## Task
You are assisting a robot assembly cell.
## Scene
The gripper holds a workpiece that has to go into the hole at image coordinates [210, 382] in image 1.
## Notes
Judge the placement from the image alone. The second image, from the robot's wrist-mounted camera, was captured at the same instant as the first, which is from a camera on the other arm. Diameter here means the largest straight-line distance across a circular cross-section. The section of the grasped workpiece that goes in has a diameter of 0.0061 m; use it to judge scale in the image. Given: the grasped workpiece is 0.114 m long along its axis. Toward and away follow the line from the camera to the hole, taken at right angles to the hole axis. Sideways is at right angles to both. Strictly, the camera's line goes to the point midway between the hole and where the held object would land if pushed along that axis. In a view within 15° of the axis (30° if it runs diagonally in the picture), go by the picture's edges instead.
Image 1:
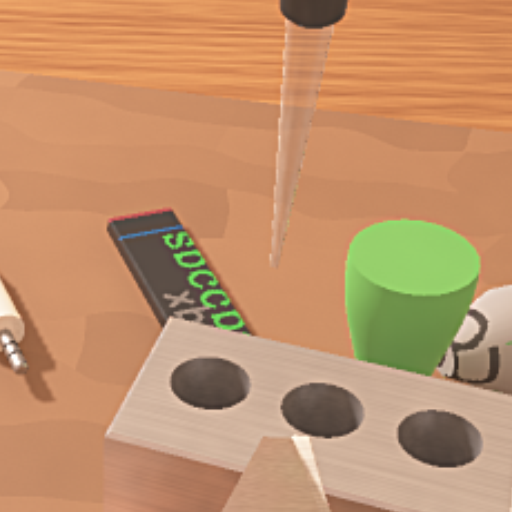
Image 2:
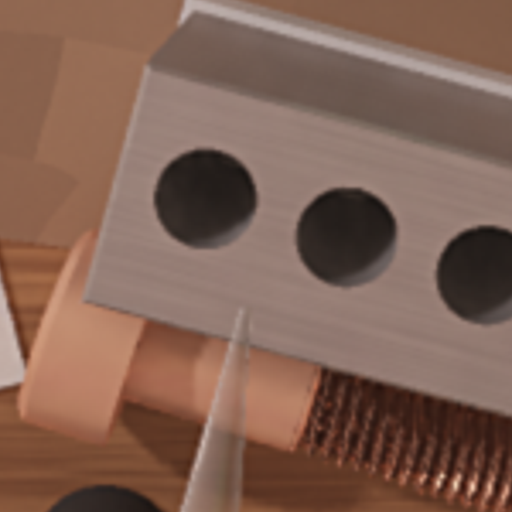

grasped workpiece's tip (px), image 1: (274, 265)
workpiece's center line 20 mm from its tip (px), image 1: (289, 164)
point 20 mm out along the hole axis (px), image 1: (217, 285)
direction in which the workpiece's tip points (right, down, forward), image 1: [0.00, 0.60, 0.80]
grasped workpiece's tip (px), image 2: (245, 309)
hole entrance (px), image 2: (205, 199)
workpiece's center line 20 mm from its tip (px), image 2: (229, 407)
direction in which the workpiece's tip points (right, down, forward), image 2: [-0.04, -0.27, 0.96]
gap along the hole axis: 28 mm
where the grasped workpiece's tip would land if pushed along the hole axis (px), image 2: (268, 239)
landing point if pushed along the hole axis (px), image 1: (259, 407)

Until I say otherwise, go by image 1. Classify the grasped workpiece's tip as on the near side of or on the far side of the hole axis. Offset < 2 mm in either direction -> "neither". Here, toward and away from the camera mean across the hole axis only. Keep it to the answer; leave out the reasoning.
near side

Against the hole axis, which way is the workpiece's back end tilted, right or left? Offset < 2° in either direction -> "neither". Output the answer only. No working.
neither

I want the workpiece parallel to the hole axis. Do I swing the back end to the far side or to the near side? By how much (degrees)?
11° to the far side

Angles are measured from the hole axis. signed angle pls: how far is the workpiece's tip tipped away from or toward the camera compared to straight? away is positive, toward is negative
+11°
